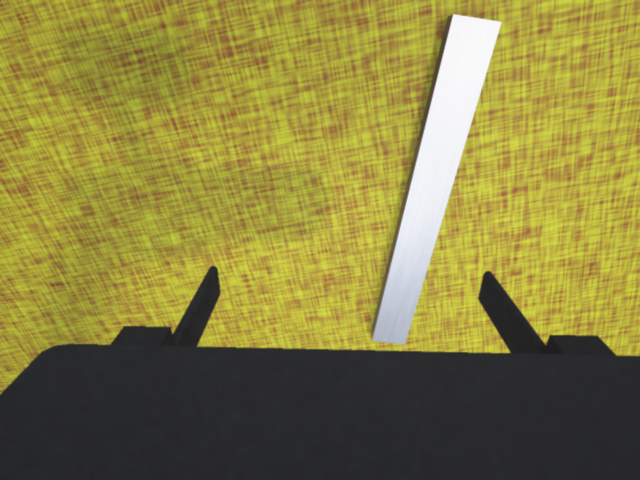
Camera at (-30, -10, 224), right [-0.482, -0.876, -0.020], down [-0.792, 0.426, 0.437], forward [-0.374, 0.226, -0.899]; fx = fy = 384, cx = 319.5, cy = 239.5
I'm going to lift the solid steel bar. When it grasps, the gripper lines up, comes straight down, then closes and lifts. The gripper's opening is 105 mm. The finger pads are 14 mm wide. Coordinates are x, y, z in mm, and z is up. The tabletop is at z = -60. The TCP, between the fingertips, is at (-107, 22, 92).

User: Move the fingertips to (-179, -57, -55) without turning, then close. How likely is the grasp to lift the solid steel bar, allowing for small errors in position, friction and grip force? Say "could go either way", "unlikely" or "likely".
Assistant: unlikely
